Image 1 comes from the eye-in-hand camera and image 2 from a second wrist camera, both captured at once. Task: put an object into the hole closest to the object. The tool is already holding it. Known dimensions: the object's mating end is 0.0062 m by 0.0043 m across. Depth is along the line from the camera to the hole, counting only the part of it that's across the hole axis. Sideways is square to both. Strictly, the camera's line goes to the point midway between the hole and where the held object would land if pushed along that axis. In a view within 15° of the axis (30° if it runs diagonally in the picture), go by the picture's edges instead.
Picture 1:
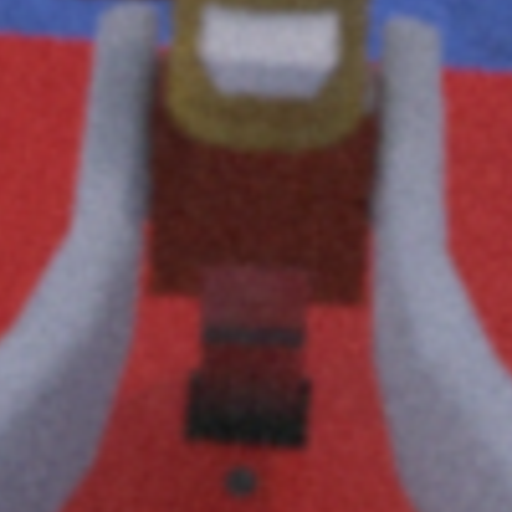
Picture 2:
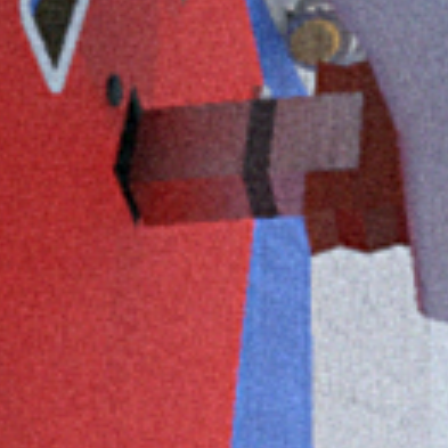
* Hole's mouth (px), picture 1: [247, 409]
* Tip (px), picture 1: [249, 391]
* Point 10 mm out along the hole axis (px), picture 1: [253, 302]
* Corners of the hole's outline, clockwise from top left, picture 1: [194, 371], [308, 381], [303, 447], [186, 437]
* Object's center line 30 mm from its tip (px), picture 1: [269, 30]
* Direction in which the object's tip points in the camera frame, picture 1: [-0.03, 0.73, 0.68]
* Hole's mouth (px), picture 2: [134, 155]
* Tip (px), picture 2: [142, 168]
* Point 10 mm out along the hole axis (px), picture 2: [295, 140]
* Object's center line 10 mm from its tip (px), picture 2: [301, 155]
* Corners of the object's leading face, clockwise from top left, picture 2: [141, 109], [156, 153], [143, 227], [126, 184]
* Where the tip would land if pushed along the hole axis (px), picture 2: [139, 168]
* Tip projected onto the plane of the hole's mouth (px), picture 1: [249, 393]
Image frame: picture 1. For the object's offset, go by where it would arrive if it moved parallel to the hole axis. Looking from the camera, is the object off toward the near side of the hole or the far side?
Far side
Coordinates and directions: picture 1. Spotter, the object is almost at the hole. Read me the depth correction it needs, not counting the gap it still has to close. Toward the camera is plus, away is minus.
+1.2 mm
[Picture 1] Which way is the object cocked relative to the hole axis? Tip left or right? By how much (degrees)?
0 deg
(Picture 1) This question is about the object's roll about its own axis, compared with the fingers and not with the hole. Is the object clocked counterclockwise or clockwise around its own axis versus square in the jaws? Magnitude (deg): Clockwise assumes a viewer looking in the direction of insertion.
0 deg
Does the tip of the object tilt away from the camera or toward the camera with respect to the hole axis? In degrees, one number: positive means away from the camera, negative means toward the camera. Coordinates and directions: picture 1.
-1
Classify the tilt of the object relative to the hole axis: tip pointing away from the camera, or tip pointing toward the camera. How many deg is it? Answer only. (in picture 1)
Toward, 1 deg
